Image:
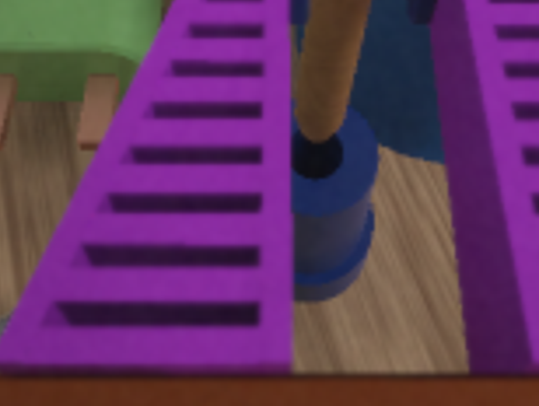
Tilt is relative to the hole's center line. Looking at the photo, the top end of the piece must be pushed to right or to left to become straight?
left
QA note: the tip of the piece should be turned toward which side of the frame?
Right
